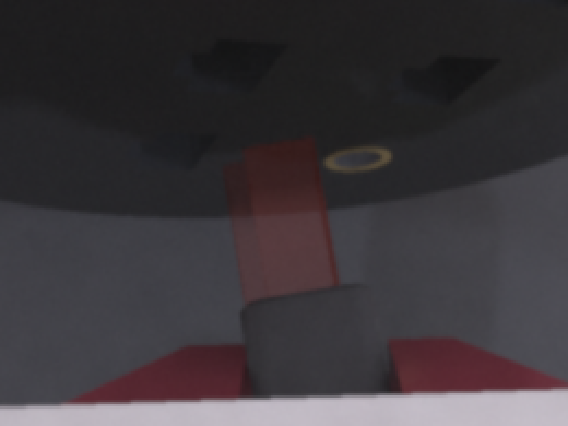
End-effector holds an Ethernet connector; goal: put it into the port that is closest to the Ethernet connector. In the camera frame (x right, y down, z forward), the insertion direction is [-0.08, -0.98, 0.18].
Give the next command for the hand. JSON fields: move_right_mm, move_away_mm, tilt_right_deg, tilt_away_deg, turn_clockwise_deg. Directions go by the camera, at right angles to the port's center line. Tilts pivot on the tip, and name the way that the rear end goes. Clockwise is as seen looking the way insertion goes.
{"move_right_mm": -3.6, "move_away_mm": -0.1, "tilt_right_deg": -5, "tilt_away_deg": 2, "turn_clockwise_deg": 21}
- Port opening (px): (235, 68)
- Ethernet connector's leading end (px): (279, 163)
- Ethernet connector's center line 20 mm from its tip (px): (314, 362)
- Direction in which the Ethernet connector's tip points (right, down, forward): [-0.16, -0.96, 0.21]

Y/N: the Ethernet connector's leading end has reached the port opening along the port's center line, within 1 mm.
No
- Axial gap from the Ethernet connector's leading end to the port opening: 10 mm
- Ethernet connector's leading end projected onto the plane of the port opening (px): (271, 65)
